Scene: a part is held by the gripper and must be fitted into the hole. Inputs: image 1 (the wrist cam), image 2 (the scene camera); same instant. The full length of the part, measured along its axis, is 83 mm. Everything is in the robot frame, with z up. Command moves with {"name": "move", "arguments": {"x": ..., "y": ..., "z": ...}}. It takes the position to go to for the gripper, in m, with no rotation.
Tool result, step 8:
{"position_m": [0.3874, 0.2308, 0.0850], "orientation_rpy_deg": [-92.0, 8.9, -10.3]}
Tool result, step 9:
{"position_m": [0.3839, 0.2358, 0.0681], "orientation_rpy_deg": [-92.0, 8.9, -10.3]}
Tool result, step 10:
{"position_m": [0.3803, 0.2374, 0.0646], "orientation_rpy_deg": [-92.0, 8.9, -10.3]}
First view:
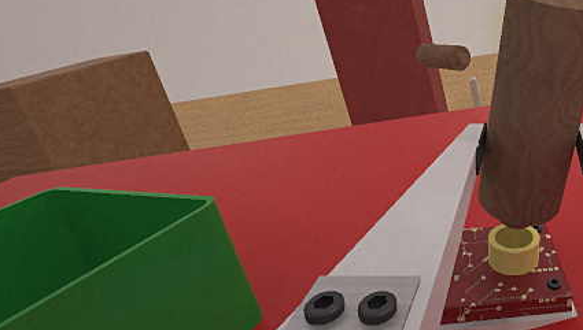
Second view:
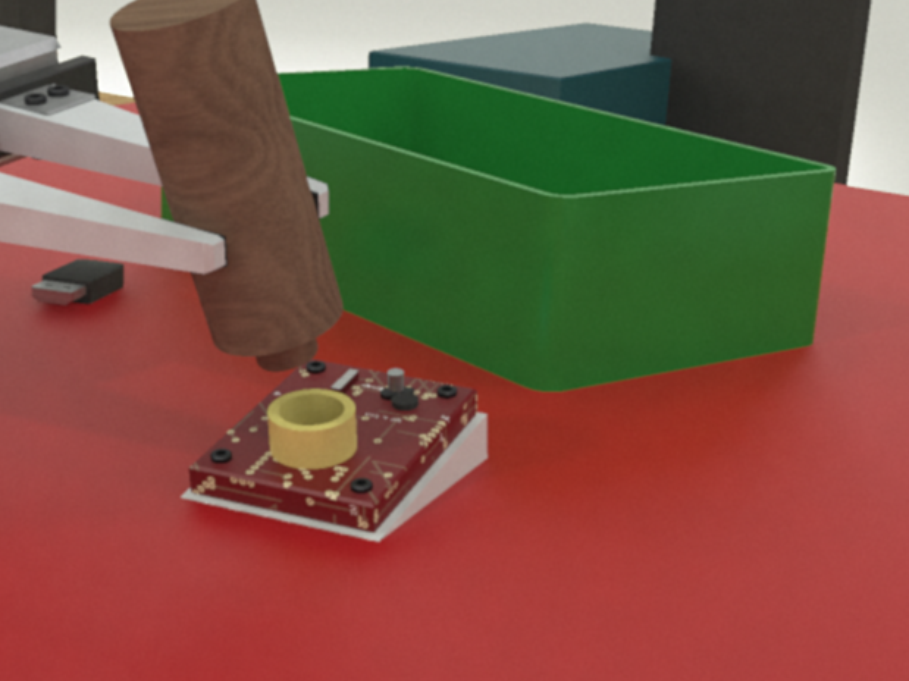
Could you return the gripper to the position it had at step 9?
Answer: {"name": "move", "arguments": {"x": 0.3839, "y": 0.2358, "z": 0.0681}}
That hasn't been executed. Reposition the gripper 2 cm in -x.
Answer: {"name": "move", "arguments": {"x": 0.3603, "y": 0.2374, "z": 0.0646}}
